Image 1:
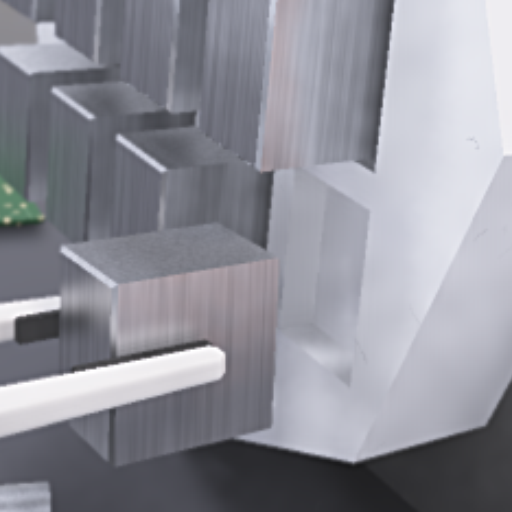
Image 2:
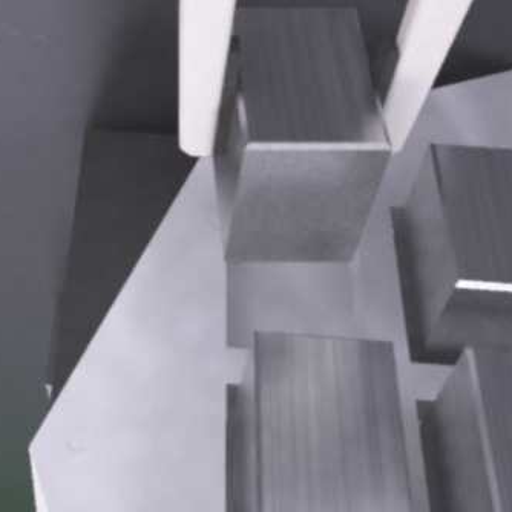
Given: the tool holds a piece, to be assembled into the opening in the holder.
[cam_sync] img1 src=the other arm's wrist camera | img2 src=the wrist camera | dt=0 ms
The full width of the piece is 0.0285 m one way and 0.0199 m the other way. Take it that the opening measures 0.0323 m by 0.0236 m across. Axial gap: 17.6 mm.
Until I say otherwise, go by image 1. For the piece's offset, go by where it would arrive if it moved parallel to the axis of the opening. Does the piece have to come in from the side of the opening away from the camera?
No
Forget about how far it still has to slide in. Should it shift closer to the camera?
No
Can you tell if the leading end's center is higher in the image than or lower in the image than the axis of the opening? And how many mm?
Lower, 5.7 mm
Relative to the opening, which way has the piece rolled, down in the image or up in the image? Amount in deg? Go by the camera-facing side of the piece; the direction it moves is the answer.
Up, 5°
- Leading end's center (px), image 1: x=247, y=322
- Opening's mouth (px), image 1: x=322, y=273
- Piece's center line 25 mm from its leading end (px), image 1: x=105, y=350
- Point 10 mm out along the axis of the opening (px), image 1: x=272, y=282
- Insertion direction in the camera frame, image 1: [0.80, -0.07, 0.60]
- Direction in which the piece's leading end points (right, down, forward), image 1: [0.80, -0.07, 0.60]
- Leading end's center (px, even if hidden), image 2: x=275, y=192
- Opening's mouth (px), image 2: x=293, y=271
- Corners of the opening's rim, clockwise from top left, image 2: x=226, y=194, x=353, y=203, x=369, y=359, x=225, y=347
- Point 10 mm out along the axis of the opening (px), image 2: x=302, y=238
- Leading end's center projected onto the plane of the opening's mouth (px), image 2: x=261, y=252
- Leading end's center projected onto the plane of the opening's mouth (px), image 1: x=337, y=304
